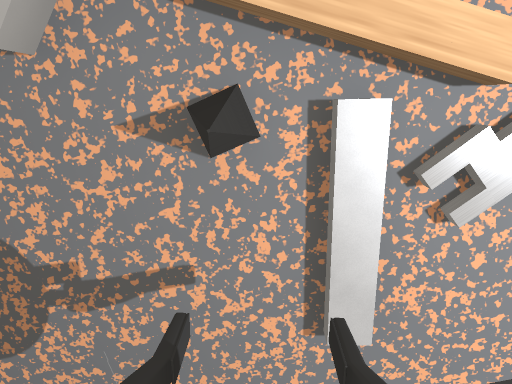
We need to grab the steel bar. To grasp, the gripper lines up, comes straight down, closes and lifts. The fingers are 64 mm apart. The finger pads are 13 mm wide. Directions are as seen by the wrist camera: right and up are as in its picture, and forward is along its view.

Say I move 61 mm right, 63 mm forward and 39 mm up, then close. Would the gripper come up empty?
No.

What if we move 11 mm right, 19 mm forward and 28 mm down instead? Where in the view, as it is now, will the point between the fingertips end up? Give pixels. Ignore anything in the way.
[279, 365]
